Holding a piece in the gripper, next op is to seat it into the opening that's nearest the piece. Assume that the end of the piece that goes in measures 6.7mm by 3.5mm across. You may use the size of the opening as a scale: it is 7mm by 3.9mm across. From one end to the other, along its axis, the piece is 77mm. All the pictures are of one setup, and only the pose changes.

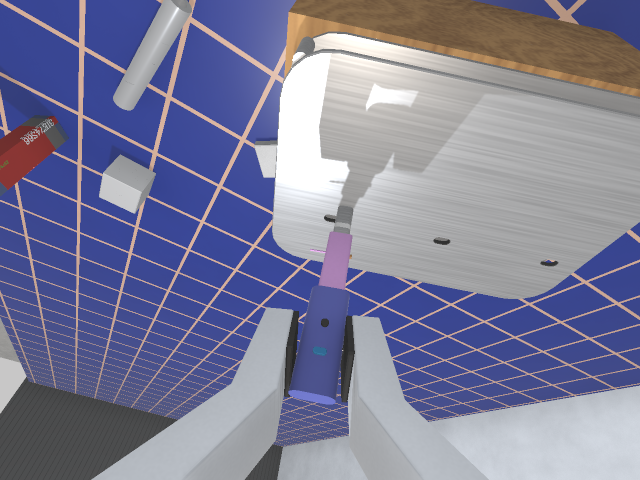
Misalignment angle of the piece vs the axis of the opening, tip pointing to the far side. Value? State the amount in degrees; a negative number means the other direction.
1
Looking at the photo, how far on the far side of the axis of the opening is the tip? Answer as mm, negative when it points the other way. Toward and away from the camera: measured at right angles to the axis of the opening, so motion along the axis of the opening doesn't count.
-8

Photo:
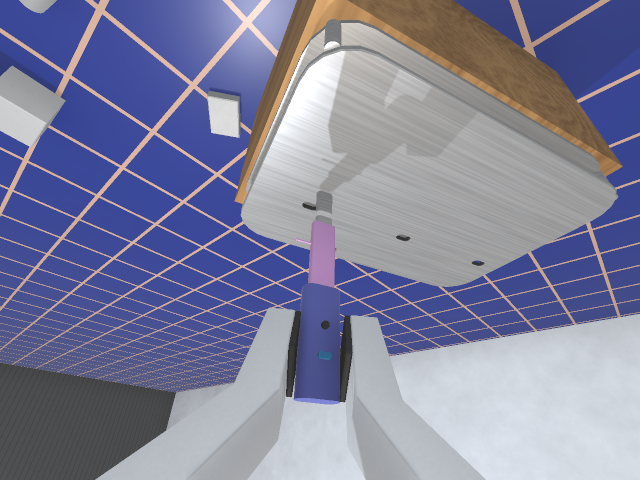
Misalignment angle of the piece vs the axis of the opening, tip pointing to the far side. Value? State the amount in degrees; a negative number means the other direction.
0
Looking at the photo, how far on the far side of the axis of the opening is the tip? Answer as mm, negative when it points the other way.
-11

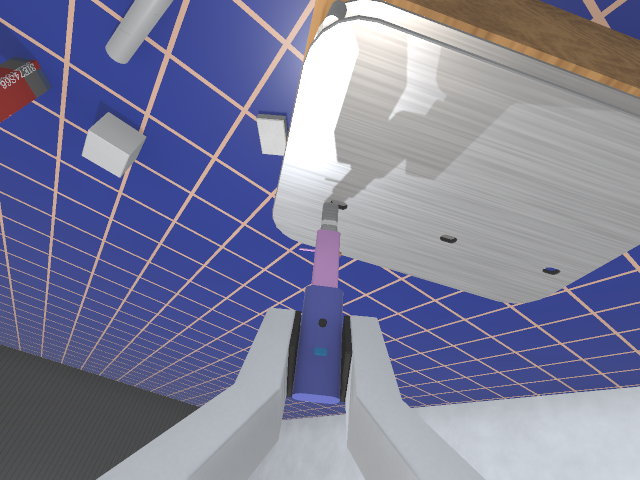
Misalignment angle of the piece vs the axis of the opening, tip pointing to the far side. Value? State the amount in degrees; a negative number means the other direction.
2
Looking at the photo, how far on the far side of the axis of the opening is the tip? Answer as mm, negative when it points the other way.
1

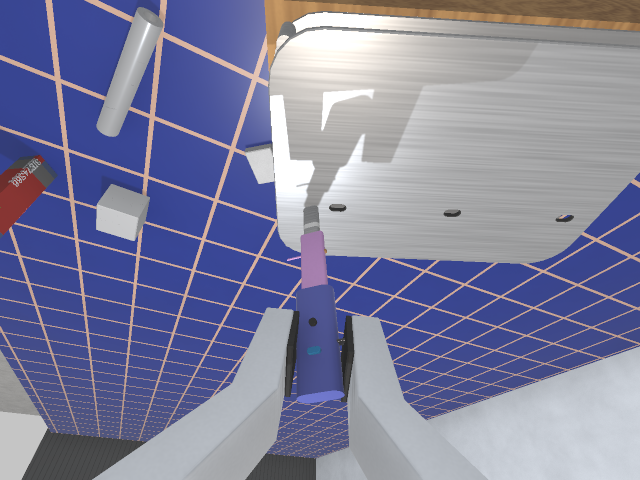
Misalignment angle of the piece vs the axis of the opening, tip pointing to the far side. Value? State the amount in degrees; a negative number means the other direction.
1
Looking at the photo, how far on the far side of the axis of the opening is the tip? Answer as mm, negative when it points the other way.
-1

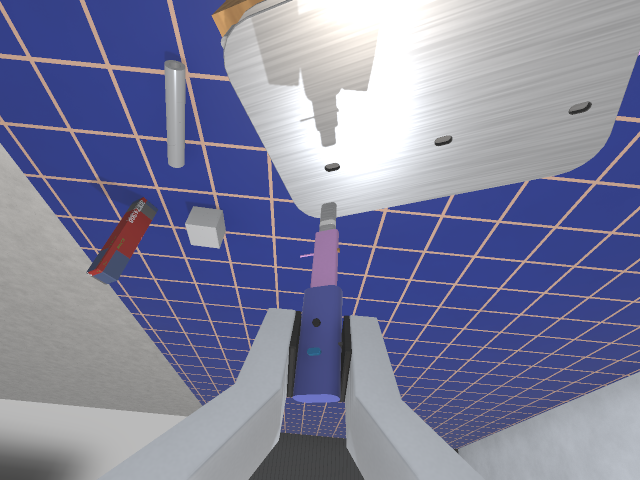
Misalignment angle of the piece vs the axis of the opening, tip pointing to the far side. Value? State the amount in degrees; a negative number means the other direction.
0
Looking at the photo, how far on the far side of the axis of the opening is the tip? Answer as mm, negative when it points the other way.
0
